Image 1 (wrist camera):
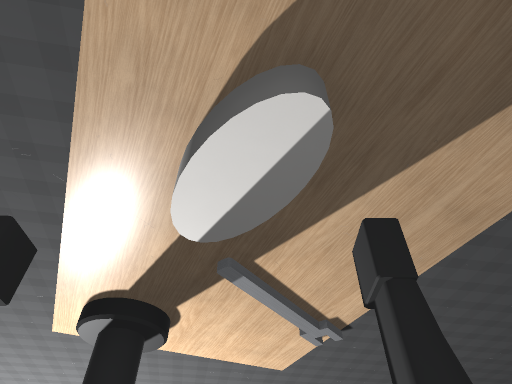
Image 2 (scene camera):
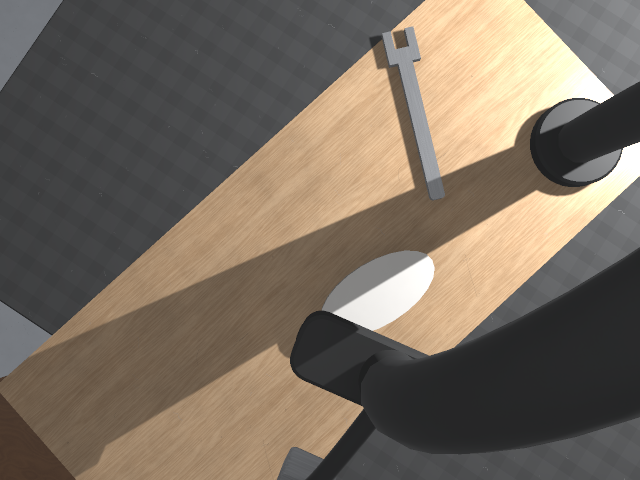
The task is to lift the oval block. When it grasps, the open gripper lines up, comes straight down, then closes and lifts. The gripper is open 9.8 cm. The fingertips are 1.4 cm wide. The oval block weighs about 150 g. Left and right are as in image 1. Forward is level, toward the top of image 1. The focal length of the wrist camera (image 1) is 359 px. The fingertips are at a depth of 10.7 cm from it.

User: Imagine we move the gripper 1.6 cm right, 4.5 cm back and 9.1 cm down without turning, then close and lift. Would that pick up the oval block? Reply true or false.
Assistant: true

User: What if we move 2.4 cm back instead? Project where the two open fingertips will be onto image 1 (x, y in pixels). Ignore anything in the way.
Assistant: (58, 277) and (342, 279)

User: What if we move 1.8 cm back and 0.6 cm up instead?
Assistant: (44, 282) and (348, 284)

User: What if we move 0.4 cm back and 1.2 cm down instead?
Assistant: (48, 211) and (347, 213)

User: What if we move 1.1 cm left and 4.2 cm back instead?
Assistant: (49, 302) and (305, 304)

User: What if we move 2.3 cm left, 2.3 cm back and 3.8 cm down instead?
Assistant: (40, 196) and (273, 197)

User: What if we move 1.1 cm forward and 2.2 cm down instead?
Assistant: (44, 158) and (349, 159)

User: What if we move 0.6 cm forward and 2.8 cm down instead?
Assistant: (56, 158) and (344, 160)
